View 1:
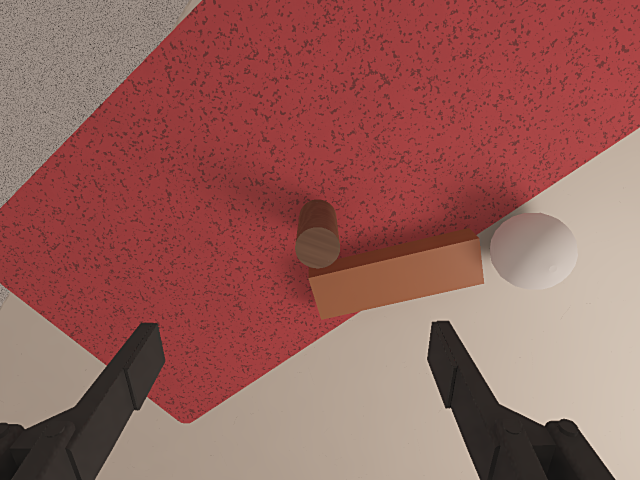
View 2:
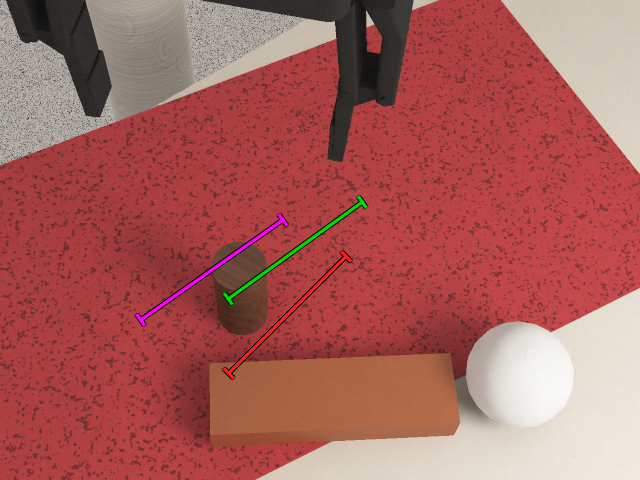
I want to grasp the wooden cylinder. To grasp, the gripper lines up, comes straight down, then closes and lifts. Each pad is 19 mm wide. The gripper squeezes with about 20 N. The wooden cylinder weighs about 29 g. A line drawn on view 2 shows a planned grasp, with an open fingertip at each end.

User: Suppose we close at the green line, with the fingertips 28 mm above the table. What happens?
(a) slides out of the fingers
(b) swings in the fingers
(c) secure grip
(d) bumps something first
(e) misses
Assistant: d
